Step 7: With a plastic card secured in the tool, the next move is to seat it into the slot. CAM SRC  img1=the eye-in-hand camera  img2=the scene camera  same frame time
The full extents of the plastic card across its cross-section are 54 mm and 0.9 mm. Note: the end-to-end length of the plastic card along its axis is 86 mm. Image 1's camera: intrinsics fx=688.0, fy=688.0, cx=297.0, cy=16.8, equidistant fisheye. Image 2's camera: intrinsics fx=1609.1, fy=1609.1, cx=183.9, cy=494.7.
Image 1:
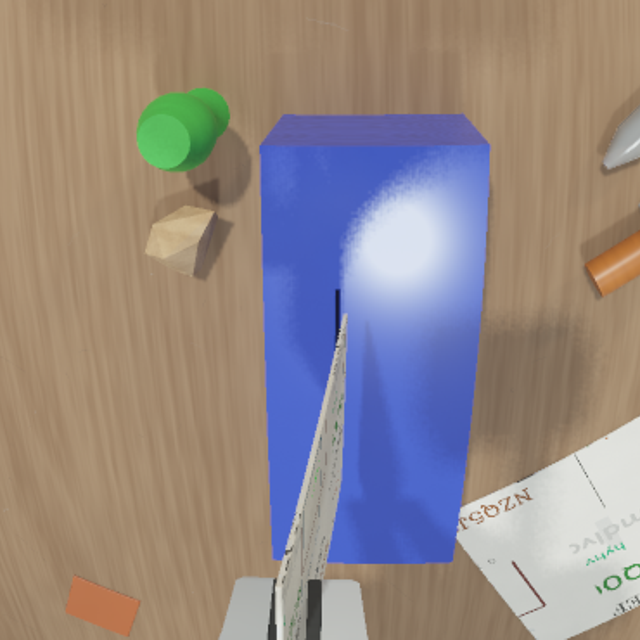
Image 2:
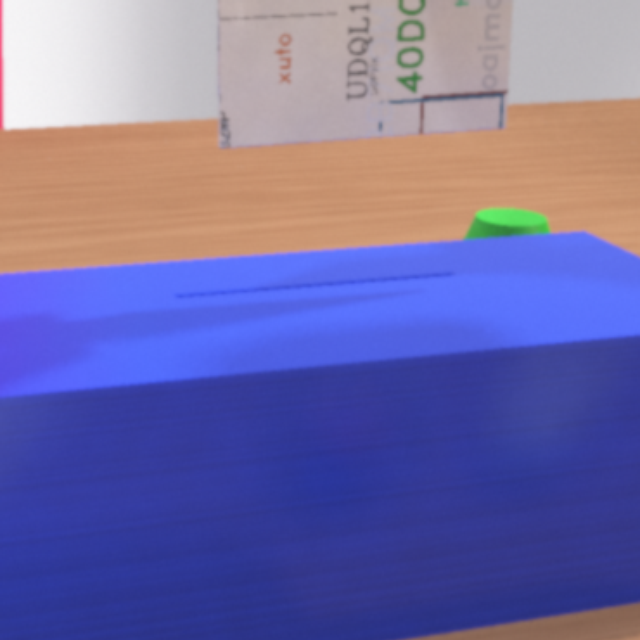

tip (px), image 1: (342, 404)
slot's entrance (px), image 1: (336, 372)
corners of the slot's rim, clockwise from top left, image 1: (335, 293), (340, 293), (338, 442), (333, 442)
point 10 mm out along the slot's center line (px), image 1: (335, 390)
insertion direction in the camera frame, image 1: [0.10, -0.02, 0.99]
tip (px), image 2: (366, 137)
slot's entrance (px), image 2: (318, 284)
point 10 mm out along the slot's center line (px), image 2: (322, 230)
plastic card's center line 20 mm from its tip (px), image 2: (369, 18)
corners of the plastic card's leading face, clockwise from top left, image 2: (226, 147), (496, 128), (499, 128), (228, 148)
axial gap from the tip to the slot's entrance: 26.7 mm
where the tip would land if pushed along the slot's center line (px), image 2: (355, 286)
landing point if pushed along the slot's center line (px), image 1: (346, 355)
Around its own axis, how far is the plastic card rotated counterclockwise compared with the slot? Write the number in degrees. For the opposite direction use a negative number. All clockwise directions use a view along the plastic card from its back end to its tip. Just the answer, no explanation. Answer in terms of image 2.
-1
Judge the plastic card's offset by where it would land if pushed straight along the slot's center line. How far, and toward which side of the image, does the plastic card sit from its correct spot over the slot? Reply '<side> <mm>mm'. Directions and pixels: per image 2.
right 6.7mm
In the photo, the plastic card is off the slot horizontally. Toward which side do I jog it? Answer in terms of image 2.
The left side
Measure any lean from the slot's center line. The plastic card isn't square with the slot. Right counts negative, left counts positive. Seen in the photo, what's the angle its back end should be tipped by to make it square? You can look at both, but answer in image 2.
-3°
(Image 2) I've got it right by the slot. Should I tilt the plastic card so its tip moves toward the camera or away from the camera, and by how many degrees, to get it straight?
Tip away from the camera, 3°
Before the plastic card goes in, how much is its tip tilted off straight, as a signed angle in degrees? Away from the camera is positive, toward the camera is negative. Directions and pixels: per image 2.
-3°
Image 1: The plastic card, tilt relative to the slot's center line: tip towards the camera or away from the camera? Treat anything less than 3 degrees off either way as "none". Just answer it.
none
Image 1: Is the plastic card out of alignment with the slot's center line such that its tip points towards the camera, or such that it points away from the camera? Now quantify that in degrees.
towards, 1 degree
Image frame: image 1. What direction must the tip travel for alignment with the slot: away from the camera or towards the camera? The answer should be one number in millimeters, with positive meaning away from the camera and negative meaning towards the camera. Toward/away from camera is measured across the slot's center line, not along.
6.2
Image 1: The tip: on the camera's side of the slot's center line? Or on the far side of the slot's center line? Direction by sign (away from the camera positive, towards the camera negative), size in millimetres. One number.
-6.2
